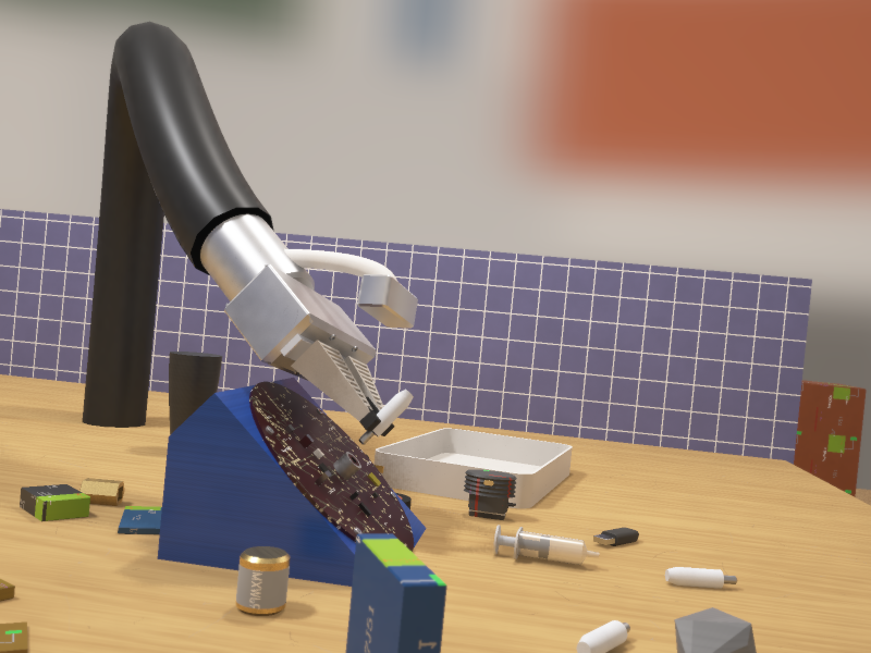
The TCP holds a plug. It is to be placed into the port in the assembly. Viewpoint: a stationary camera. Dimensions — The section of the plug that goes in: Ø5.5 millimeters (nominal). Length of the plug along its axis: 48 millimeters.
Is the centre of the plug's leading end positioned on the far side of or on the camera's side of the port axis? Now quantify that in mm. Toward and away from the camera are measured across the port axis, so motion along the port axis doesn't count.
Unclear from this view: somewhere between 10 mm to the camera's side and 1 mm to the far side. A closer look or another angle would help.

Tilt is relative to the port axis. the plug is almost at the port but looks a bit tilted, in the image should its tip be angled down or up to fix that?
its tip should be angled up.

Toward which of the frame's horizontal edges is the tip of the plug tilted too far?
Toward the bottom edge

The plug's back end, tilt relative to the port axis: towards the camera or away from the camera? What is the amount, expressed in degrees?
19.5° away

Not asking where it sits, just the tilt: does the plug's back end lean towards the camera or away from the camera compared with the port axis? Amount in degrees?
19.5° away

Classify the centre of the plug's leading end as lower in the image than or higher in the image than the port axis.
higher

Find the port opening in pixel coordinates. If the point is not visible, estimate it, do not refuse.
(353, 459)

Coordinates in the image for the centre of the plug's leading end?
(360, 442)

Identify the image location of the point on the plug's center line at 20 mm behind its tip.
(381, 421)

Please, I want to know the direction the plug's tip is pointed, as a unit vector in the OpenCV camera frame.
[-0.68, 0.69, -0.24]

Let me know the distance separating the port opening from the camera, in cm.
58.3 cm

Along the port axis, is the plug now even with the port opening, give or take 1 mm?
no

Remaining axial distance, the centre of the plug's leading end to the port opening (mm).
12 mm

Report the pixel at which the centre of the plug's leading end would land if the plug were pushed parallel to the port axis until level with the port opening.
(348, 454)

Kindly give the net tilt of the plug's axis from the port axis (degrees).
19.8
